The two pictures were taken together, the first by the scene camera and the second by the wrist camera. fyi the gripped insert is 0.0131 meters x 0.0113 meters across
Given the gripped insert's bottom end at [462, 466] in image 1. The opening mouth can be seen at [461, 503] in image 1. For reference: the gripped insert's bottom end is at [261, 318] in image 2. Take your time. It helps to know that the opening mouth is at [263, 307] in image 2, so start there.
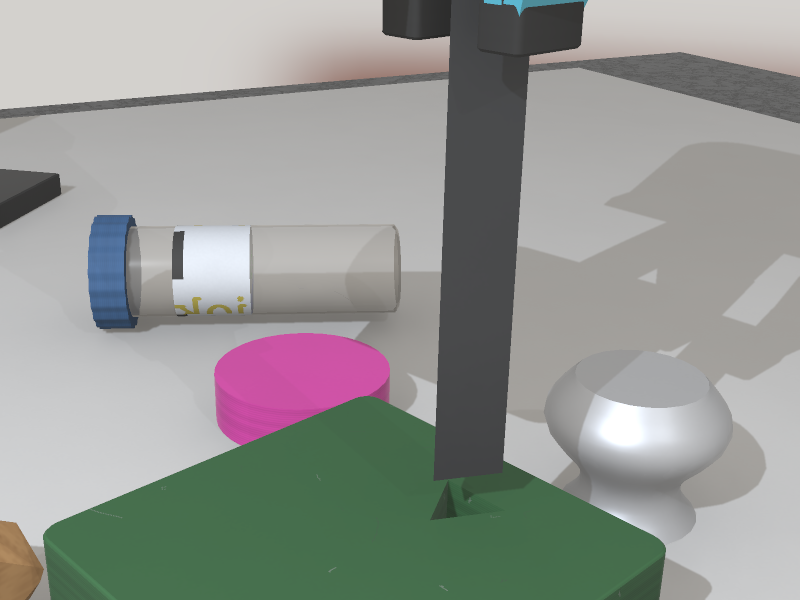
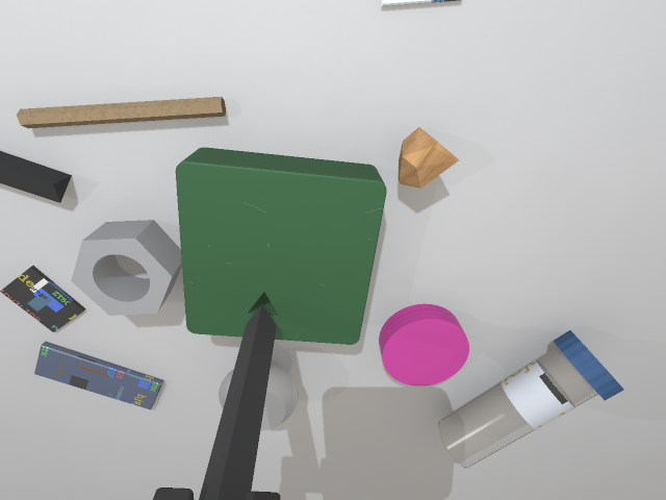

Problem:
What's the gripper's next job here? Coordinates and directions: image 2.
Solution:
It's lined up and straight, so slide it straight in.
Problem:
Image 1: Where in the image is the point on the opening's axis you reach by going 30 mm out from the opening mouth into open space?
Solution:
[468, 357]
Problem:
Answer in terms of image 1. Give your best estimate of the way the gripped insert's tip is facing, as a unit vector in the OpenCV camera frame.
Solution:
[-0.02, 0.93, 0.38]
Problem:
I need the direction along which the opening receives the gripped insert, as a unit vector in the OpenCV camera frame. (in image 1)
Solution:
[-0.02, 0.93, 0.38]
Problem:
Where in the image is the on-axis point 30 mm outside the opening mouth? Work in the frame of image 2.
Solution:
[253, 354]
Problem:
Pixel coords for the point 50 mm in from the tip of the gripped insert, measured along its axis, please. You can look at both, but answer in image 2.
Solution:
[240, 417]
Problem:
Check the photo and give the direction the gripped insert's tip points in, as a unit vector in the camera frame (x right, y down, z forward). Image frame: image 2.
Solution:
[-0.02, -0.45, 0.89]
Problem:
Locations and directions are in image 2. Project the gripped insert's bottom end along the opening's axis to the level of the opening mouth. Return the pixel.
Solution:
[264, 307]
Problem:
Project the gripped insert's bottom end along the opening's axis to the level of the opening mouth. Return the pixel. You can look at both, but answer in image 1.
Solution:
[460, 502]
